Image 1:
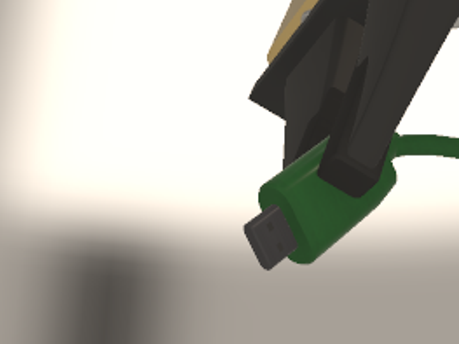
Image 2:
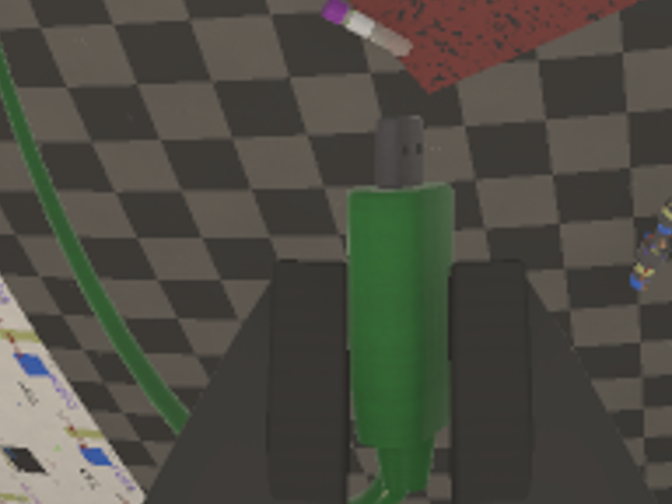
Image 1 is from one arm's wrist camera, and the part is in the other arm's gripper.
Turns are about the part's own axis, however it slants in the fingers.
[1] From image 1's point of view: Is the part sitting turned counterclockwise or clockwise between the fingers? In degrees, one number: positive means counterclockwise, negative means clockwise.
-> -22
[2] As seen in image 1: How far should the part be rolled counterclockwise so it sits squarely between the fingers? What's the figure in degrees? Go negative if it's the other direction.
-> +22
